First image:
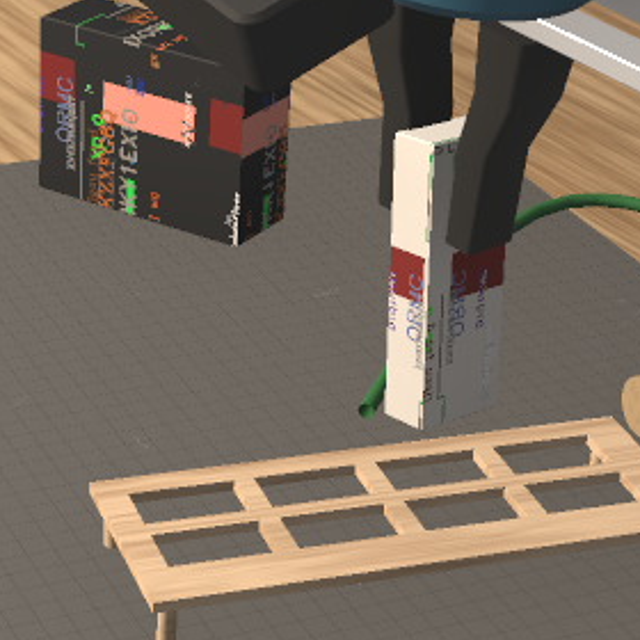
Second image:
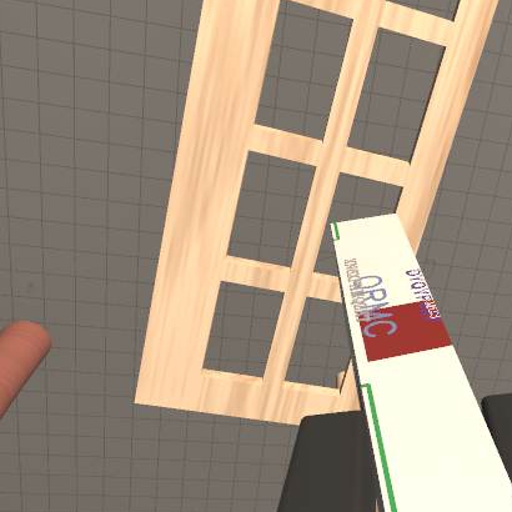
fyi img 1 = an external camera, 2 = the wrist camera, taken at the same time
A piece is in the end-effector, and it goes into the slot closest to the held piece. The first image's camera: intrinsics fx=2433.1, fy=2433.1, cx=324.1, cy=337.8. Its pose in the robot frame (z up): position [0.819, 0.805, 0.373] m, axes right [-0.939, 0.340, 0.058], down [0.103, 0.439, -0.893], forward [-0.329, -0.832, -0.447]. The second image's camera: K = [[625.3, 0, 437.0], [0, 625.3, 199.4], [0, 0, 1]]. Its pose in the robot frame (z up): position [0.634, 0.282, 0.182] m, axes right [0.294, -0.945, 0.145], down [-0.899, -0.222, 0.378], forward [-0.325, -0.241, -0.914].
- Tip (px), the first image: (441, 410)
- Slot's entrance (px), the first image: (435, 469)
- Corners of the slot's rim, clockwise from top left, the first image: (374, 462), (473, 449), (496, 477), (396, 490)
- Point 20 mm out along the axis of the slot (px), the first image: (441, 407)
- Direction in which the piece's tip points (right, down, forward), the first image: [-0.02, 0.93, 0.37]
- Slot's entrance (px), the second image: (356, 233)
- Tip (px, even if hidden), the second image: (370, 272)
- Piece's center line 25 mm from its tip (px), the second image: (387, 335)
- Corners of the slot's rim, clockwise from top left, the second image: (339, 171), (403, 186), (372, 289), (311, 277)
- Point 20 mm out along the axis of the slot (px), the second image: (358, 270)
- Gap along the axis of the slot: 17.1 mm
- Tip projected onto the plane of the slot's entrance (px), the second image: (367, 240)
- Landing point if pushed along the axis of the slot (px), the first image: (436, 463)
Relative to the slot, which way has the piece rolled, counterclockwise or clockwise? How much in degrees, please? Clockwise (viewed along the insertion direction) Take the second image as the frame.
21° counterclockwise
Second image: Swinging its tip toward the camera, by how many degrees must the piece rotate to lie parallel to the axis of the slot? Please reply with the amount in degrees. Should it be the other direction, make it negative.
-2
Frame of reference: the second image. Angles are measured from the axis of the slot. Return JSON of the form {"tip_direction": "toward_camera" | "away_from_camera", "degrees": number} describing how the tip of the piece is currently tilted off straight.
{"tip_direction": "toward_camera", "degrees": 2}
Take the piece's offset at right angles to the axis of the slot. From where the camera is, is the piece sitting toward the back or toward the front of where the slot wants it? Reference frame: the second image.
back
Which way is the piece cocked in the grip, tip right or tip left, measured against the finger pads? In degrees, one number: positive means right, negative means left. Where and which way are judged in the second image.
-9
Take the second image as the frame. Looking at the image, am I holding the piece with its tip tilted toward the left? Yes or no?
Yes
